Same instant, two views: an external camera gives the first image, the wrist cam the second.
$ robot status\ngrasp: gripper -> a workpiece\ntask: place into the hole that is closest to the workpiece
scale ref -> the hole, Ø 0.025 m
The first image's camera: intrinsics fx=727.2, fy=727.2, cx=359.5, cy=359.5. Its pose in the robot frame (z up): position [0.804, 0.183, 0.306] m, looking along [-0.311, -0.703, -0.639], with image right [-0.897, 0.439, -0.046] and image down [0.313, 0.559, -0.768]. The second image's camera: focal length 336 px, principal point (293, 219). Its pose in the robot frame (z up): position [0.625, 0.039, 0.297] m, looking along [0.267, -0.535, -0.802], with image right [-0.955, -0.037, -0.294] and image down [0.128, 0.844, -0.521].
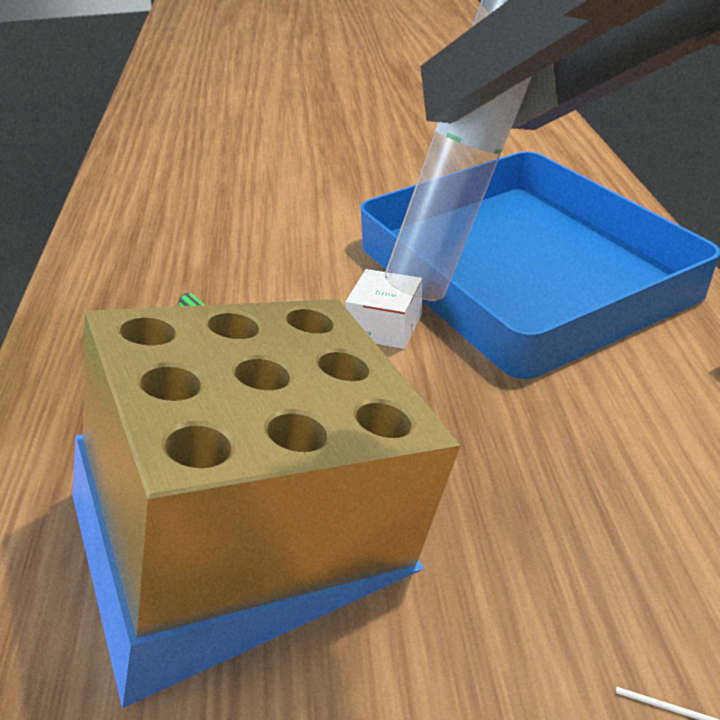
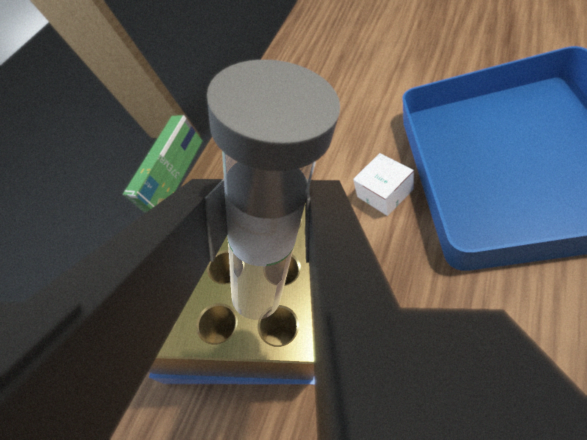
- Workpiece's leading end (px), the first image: (413, 287)
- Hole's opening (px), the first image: (384, 417)
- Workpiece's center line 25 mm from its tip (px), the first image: (436, 225)
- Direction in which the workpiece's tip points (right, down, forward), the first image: [-0.30, 0.85, 0.42]
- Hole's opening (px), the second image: (278, 325)
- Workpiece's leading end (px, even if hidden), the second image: (256, 296)
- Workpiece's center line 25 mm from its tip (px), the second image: (258, 274)
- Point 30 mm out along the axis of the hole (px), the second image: (275, 311)
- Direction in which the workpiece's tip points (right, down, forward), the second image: [-0.13, 0.57, 0.81]
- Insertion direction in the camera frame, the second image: [0.01, 0.54, 0.84]
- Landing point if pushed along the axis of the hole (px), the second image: (266, 331)
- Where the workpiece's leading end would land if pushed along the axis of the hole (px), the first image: (374, 425)
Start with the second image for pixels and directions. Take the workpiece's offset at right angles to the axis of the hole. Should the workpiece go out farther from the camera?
Yes
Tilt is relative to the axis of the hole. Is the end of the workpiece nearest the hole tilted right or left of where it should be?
left
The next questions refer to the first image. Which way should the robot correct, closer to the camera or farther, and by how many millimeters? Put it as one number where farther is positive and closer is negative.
+7.8 mm
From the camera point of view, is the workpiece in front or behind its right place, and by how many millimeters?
In front, 7.8 mm
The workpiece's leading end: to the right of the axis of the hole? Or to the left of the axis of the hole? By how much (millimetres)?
3.3 mm left
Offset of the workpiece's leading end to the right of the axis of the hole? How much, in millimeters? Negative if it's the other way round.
-3.3
